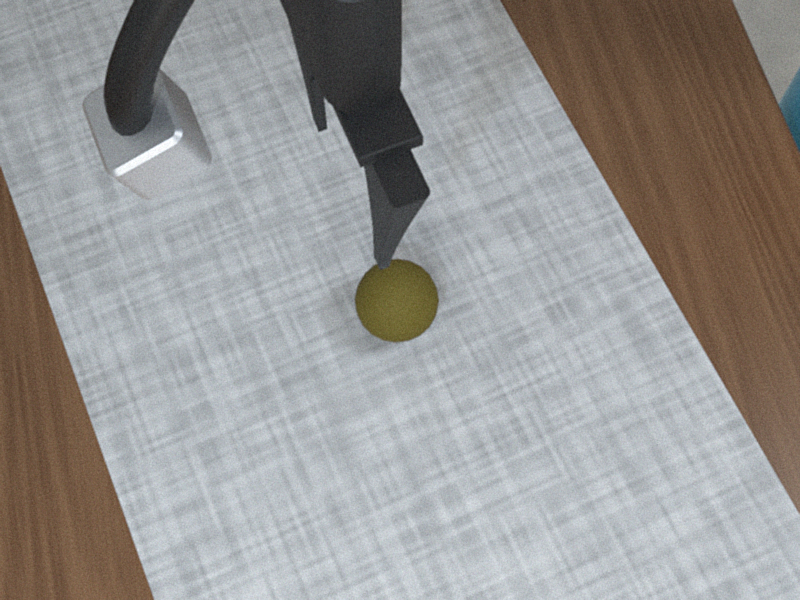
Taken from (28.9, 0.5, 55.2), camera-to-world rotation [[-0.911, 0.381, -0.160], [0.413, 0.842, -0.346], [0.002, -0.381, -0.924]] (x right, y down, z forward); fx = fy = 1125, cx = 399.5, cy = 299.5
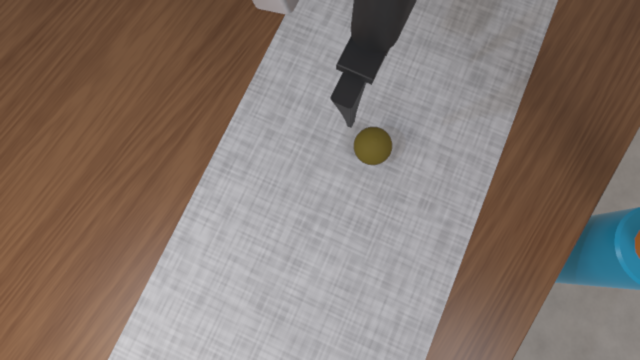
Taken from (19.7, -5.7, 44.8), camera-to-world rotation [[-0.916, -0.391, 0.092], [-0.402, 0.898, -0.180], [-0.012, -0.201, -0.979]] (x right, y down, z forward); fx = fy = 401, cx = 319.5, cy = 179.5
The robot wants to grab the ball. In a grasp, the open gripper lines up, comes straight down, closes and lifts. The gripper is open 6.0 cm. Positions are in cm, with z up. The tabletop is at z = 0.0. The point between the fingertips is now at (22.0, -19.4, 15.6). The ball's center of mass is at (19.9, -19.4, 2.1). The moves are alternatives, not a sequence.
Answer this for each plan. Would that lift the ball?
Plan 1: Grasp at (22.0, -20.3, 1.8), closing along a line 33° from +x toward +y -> No
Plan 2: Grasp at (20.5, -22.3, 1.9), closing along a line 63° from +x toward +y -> No
